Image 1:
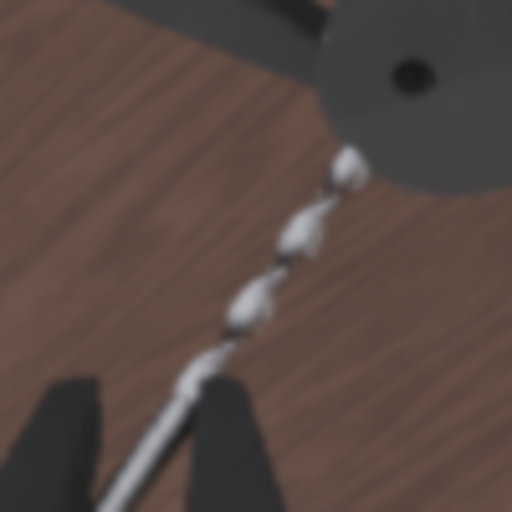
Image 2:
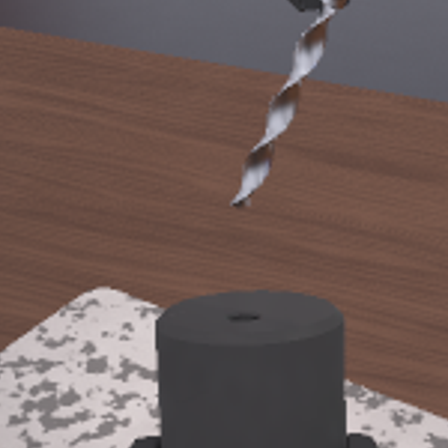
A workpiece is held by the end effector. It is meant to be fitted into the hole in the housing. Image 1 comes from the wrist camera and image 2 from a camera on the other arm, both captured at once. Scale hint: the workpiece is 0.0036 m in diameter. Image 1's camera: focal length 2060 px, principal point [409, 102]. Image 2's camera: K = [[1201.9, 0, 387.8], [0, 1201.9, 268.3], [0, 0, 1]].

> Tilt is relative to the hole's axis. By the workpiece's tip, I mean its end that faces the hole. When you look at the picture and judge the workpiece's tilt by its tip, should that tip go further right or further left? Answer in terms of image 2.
The tip should go further right.
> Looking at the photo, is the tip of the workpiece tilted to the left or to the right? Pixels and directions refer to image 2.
To the left.
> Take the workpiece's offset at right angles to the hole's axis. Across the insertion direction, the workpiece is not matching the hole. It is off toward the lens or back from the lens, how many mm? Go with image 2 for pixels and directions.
Toward the lens, 4 mm.
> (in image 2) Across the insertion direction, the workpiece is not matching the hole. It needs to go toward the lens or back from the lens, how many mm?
Back from the lens, 4 mm.
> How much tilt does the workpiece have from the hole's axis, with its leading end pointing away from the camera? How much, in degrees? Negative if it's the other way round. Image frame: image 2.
18
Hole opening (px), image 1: [413, 79]
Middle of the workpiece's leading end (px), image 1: [357, 160]
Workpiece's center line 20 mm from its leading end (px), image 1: [250, 313]
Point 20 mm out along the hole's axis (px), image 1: [391, 188]
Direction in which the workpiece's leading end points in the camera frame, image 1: [0.48, -0.69, 0.53]
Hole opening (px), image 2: [243, 316]
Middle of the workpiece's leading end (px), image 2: [240, 203]
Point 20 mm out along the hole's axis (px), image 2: [238, 179]
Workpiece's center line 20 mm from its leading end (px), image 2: [296, 78]
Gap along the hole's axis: 17 mm
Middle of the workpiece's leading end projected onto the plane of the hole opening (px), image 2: [244, 323]
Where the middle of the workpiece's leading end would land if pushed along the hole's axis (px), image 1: [378, 68]
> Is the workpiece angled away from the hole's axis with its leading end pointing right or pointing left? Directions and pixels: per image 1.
Right
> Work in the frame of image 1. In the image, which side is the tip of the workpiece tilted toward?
Right
